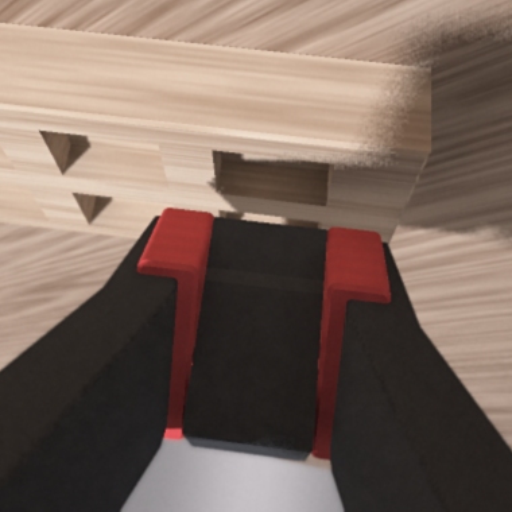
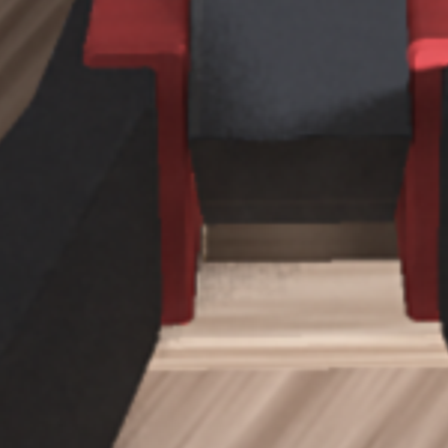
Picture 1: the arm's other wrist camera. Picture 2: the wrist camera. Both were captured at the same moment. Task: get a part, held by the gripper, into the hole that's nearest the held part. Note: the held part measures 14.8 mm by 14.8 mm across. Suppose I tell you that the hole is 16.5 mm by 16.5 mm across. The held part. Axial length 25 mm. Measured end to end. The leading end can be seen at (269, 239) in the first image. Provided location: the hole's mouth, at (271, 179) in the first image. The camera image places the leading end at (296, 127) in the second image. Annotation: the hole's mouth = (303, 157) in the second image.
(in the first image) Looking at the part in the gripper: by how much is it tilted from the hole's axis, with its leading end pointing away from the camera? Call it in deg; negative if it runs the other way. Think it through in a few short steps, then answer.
If it were straight, the part would be seen about 73° from end-on
It's seen about 73° from end-on
Its rear end leans 73 - 73 = 0°
Answer: 0

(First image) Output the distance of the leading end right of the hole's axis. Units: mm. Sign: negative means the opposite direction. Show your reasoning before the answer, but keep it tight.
Leading end at (269, 239), hole at (271, 179)
Gap along the axis ≈ 8.4 mm
Pushed straight in, it lands at (276, 181)
Its miss has a component of 4.6 px right
Scale that way ≈ 7.04 px/mm
Offset = 4.6 / 7.04 = 0.7 mm
Answer: 0.7
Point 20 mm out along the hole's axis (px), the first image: (254, 328)
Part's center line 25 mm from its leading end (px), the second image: (298, 28)
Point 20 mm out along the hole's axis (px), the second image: (306, 90)
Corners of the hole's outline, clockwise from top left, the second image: (206, 59), (398, 57), (407, 261), (203, 263)
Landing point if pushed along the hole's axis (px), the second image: (296, 153)
